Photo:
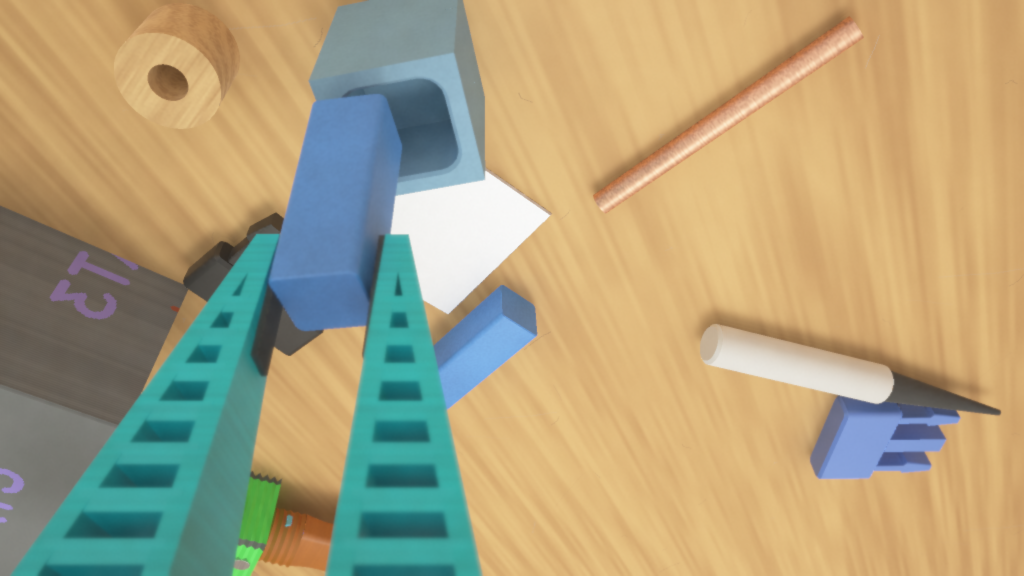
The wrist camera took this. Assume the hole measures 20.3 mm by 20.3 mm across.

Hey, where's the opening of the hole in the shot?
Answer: (401, 133)

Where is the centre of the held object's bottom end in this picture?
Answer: (358, 126)

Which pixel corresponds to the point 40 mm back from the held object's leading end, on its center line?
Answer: (327, 293)

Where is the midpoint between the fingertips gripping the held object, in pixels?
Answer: (335, 245)

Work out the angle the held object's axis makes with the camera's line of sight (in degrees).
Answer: 42°

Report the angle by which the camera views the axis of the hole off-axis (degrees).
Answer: 29°

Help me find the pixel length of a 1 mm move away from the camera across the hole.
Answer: 4.5

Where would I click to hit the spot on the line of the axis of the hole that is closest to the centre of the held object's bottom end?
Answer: (399, 144)

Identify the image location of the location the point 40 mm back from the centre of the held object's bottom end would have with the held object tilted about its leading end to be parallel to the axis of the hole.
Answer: (325, 254)

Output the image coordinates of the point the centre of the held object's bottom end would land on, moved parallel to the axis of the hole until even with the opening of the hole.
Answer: (361, 114)

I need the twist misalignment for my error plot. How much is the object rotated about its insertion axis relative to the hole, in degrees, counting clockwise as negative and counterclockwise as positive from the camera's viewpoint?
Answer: -2°

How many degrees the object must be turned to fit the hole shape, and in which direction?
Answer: 2° counterclockwise

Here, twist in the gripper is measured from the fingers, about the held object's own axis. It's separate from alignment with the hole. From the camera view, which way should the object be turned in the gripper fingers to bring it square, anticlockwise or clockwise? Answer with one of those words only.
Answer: clockwise

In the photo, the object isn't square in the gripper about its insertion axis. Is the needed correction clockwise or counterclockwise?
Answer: Clockwise

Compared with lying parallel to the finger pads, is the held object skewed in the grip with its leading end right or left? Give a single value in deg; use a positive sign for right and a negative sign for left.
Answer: 0

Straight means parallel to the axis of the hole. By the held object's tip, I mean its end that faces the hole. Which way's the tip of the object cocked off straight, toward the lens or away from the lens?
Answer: Toward

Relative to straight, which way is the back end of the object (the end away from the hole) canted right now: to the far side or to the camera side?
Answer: Far side

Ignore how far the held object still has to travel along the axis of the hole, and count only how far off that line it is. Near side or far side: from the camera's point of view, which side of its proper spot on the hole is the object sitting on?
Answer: Near side

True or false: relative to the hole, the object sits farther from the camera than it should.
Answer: False
